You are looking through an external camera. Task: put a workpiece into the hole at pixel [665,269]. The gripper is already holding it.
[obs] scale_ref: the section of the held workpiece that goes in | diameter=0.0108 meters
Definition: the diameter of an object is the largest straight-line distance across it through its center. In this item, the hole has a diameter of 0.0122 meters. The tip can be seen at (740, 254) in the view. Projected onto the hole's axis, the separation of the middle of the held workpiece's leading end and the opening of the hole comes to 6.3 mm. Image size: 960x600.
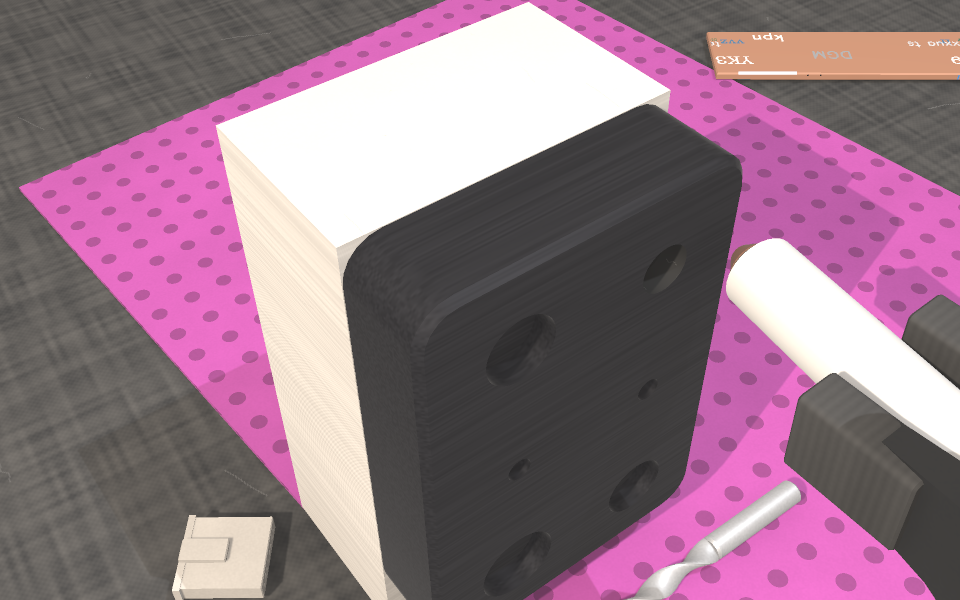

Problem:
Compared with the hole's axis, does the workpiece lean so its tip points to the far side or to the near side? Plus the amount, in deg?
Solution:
10° to the far side

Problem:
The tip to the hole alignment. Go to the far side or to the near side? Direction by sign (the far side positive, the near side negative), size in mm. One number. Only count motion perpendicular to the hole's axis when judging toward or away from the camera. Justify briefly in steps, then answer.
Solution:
Tip at (740, 254), hole at (665, 269)
Gap along the axis ≈ 6.3 mm
Pushed straight in, it lands at (718, 239)
Its miss has a component of 23.9 px to the far side
Scale that way ≈ 2.31 px/mm
Offset = 23.9 / 2.31 = 10.3 mm
Answer: -10.3

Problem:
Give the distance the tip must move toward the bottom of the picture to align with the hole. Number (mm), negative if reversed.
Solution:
11.6

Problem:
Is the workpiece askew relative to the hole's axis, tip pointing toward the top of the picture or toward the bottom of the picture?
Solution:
Up
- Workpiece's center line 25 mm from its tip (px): (819, 326)
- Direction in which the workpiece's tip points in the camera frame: [-0.42, -0.58, 0.70]
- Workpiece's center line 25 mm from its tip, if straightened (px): (836, 322)
